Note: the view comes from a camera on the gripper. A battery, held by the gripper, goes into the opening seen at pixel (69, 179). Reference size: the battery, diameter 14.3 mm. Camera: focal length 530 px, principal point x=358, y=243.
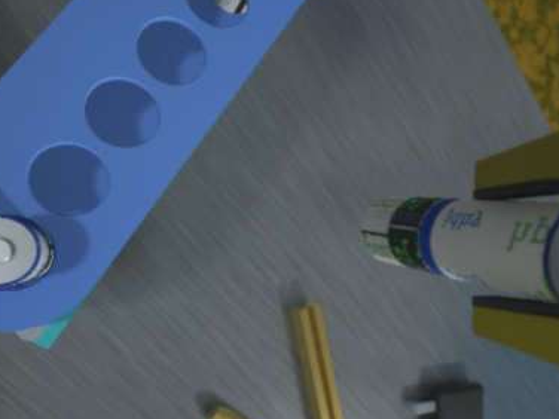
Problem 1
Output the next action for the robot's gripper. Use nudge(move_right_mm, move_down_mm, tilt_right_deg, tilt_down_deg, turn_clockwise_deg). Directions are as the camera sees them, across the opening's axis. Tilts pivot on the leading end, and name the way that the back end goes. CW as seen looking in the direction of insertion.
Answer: nudge(-62.7, -12.5, -2, -7, 0)
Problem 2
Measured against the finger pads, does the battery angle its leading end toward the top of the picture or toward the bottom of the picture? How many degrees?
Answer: 6° up
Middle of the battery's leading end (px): x=389, y=228
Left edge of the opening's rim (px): x=27, y=176
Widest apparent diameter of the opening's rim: 82 px
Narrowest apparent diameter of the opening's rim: 70 px
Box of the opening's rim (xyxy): [27, 143, 108, 214]
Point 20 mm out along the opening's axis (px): x=66, y=165
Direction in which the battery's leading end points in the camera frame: [-0.47, -0.10, 0.88]
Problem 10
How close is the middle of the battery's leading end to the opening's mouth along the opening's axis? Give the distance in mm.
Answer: Hard to tell when looking along the axis: probably 35 to 50 mm. A look from the side would help.
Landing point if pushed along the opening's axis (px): x=314, y=236
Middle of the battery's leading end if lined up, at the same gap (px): x=61, y=143
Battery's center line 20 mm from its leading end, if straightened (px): x=444, y=222
